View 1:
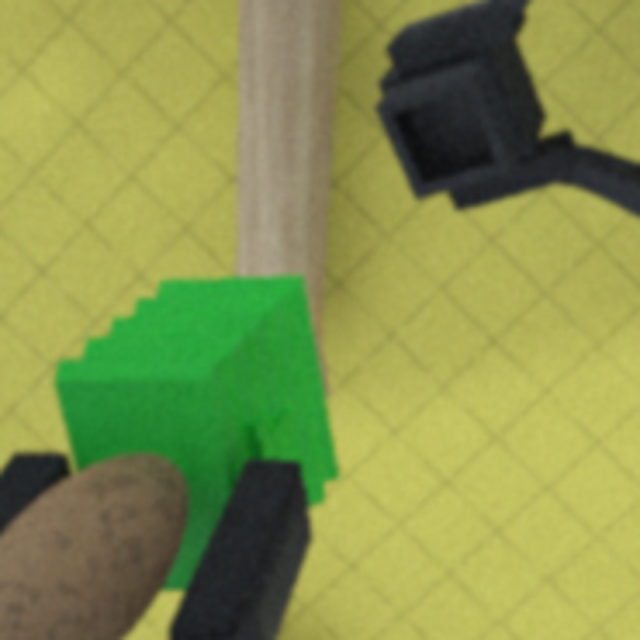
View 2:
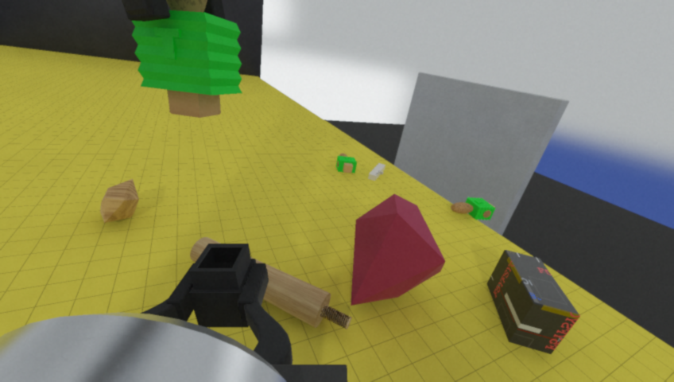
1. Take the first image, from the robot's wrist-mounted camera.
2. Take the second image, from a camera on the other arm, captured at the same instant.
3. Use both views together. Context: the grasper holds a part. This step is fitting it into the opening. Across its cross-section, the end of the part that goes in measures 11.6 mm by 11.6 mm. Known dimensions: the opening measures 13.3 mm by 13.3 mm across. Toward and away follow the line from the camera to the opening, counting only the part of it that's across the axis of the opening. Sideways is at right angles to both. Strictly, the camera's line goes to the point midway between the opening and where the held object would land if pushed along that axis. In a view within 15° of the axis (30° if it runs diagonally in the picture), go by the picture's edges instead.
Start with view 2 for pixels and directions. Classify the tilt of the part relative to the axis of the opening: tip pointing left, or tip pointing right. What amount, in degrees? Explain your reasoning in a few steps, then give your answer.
Tip at (196, 114)
30 mm back along its center line: (187, 17)
If it were straight, that would be at (176, 16)
The difference has a component of 11.1 px right
At about 3.55 px/mm, that's 11.1 / 3.55 = 3.1 mm
Its rear end leans asin(3.1 / 30) = 6° that way, so its tip points left
Answer: Left, 6 degrees
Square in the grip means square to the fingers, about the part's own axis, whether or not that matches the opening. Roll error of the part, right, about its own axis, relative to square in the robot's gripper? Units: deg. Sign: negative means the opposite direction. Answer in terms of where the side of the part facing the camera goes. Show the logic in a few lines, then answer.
Across its tip, its midline runs from (183, 112) to (210, 116)
Square in the fingers, that would run from (184, 112) to (208, 116)
So it's rolled about 7° right
Answer: 7
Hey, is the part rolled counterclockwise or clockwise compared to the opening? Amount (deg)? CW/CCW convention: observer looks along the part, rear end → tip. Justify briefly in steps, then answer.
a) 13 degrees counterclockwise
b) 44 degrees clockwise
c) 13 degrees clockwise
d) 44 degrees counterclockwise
Across its tip, its midline runs from (183, 112) to (210, 116)
Matched to the opening, that would run from (180, 112) to (212, 115)
So it's rolled about 13° clockwise
Answer: c
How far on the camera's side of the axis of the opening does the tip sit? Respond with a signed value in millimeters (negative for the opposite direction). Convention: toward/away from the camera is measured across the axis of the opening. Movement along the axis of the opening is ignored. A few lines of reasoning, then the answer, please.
View 2: tip at (196, 114), opening at (220, 256)
View 1: tip at (280, 348), opening at (443, 139)
Let g be the gap along the axis, d the offset away from view 2's camera, and s the offset to the right in view 2
s ≈ 2.0 mm
In view 2 it looks 51.1 mm out along the axis: 0.82 g + 0.57 d - 0.01 s = 51.1
In view 1 it looks 32.4 mm out along the axis: 0.42 g + 0.88 d - 0.21 s = 32.4
Solving: g = 54.5 mm, d = 11.3 mm
Answer: -11.3
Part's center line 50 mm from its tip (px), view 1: (35, 618)
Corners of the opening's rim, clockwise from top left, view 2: (211, 246), (242, 246), (231, 267), (197, 267)
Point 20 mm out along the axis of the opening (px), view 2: (211, 213)
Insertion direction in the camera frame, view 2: [0.00, 0.91, 0.42]
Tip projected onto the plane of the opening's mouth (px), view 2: (222, 241)
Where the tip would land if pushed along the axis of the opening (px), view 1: (391, 174)
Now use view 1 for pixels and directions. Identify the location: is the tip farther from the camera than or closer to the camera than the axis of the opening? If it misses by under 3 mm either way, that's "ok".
Farther
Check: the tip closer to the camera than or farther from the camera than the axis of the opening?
Farther
